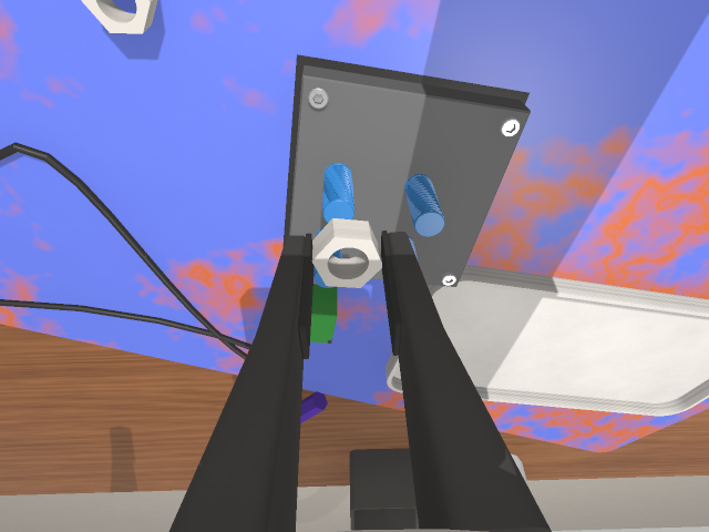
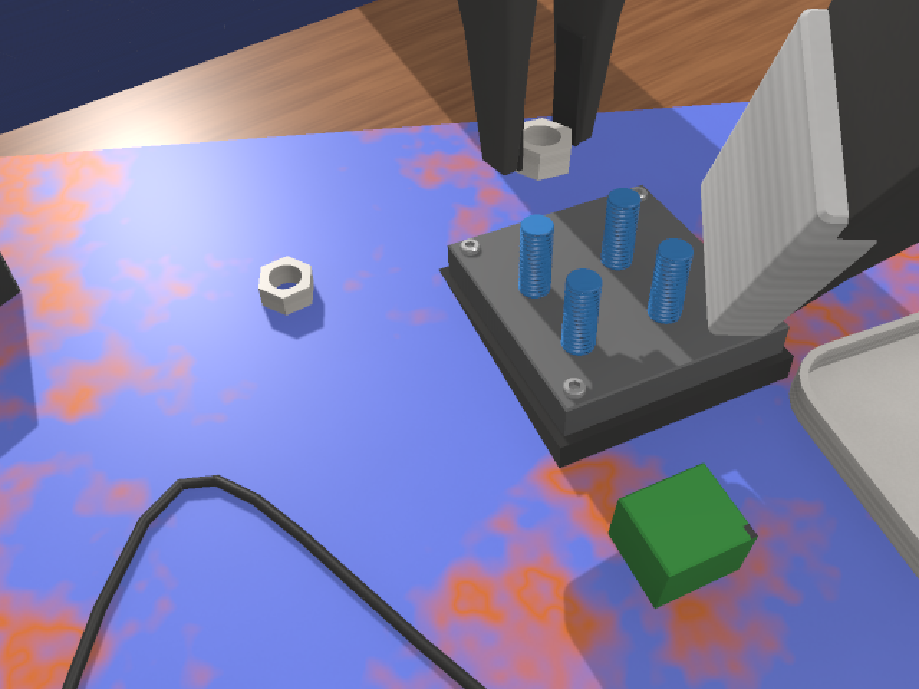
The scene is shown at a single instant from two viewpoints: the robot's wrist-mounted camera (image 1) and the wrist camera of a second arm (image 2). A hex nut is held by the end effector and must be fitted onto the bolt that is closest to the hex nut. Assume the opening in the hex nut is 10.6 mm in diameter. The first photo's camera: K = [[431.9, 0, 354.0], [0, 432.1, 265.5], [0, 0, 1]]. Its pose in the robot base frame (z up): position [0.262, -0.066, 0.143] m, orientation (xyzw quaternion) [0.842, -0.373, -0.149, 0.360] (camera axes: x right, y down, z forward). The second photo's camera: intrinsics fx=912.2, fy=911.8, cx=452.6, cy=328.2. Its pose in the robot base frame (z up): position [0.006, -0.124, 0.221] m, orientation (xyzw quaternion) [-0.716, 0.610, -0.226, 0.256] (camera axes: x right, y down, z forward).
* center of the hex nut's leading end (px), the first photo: (345, 243)
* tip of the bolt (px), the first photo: (338, 214)
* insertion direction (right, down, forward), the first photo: [-0.04, -0.64, 0.77]
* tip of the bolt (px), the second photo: (537, 224)
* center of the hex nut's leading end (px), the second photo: (538, 162)
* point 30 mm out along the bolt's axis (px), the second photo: (541, 134)
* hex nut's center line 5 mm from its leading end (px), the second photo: (540, 146)
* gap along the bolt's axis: 0.0188 m
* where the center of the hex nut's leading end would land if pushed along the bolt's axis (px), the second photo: (536, 217)
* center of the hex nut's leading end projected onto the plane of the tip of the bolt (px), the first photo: (344, 206)
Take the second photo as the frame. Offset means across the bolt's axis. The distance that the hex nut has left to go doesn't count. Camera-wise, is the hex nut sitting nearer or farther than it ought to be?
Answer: farther
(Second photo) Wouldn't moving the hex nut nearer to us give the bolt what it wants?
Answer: Yes
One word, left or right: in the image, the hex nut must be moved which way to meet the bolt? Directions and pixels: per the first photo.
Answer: left
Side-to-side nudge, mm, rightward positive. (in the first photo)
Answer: -1.9 mm
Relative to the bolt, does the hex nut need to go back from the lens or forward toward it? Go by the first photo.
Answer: Back from the lens, 2.7 mm.
